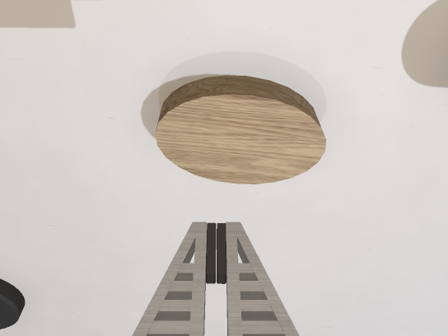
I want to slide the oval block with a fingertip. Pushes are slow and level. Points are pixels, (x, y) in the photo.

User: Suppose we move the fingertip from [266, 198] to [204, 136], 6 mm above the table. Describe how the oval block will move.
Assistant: It slides, and turns clockwise by about 25° (seen from above).
